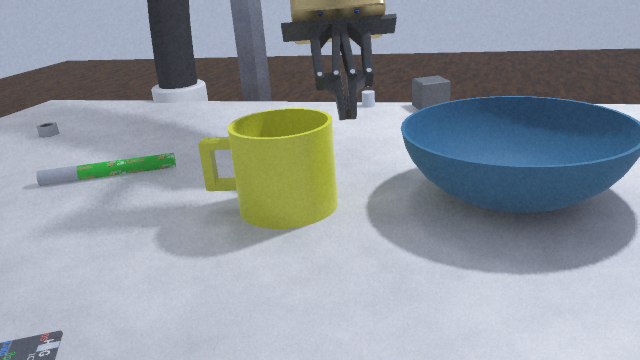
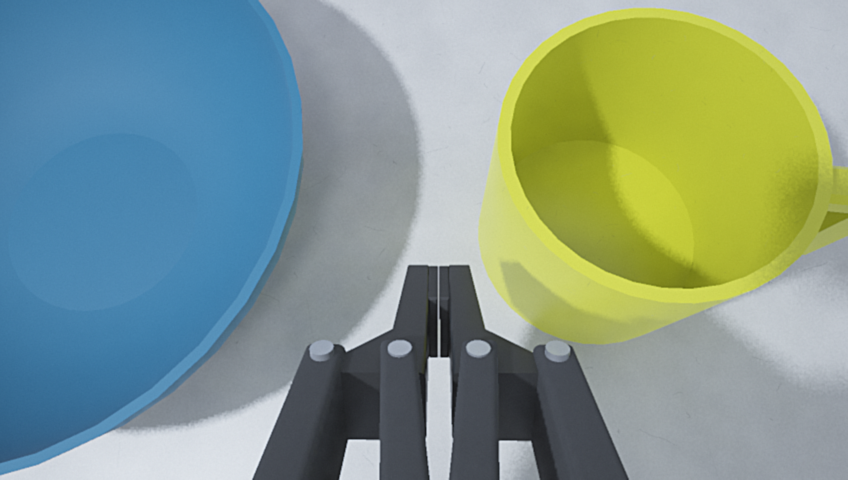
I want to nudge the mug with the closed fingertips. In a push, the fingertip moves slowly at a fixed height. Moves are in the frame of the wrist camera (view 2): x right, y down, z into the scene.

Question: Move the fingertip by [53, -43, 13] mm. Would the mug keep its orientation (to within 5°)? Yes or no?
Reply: No

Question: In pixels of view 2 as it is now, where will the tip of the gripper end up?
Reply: [621, 139]

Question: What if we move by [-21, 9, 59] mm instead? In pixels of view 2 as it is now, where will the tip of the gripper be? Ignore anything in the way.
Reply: [378, 302]

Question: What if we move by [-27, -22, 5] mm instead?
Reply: [339, 209]

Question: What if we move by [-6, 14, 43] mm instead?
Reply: [417, 322]

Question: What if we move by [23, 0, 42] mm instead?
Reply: [502, 281]
